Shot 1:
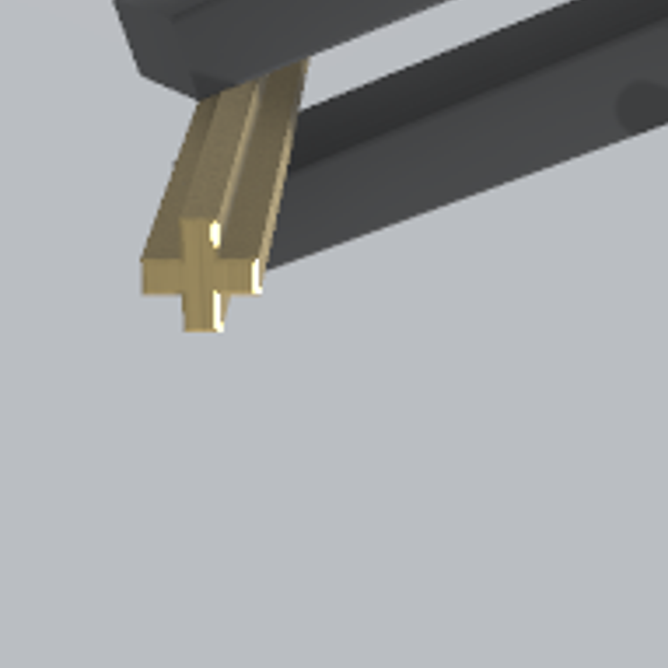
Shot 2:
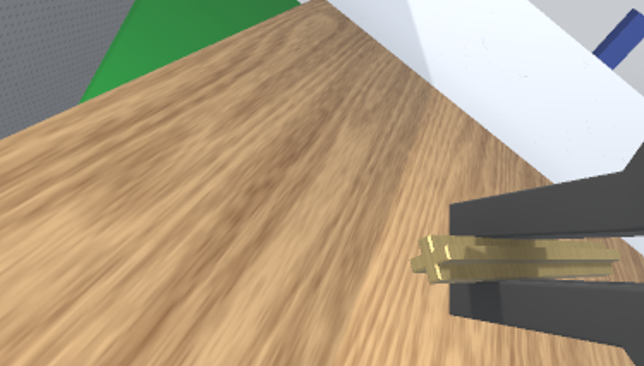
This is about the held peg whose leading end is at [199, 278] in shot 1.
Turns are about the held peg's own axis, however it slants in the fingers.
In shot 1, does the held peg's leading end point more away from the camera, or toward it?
Toward
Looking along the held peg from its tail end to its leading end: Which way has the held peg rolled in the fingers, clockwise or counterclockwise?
Counterclockwise
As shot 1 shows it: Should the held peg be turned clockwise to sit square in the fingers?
No
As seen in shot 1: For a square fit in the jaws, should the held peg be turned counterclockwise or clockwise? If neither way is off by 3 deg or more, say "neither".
Counterclockwise
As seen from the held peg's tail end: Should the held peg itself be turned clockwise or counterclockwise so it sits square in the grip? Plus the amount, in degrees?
18 deg clockwise
